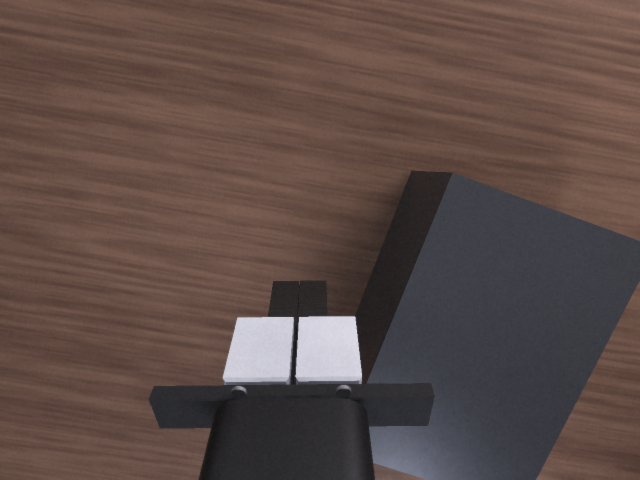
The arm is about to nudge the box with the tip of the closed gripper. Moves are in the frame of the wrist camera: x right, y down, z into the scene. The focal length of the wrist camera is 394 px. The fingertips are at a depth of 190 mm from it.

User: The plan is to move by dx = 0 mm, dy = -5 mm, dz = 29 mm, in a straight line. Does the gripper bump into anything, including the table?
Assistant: No

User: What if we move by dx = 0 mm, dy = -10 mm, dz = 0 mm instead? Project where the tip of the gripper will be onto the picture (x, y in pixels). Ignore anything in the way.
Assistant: [300, 267]

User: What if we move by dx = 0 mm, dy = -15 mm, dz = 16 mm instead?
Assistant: [301, 255]

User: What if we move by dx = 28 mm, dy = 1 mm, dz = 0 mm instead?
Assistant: [359, 290]

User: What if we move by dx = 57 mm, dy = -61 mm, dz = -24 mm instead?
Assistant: [432, 149]

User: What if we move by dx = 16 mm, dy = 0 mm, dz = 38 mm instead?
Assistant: [331, 279]

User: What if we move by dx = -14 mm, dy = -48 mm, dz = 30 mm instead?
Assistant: [276, 194]
